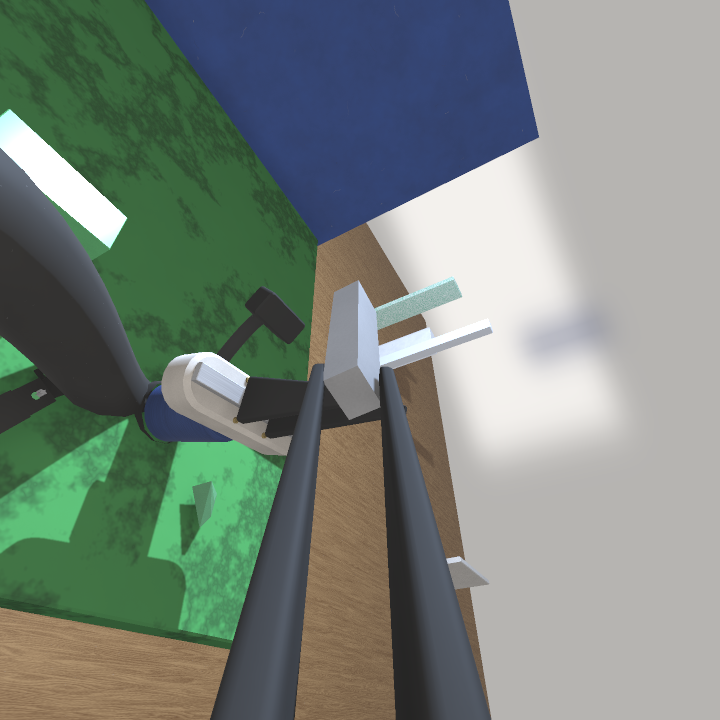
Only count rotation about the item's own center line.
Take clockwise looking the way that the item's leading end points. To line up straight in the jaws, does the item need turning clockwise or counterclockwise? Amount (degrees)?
Clockwise, 31 deg

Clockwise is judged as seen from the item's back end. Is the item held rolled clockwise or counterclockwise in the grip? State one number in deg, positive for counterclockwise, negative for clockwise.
+31

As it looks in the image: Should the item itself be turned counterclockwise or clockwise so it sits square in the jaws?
Clockwise

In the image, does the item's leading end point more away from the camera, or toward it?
Away

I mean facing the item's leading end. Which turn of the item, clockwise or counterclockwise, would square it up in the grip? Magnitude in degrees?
Counterclockwise, 31 deg
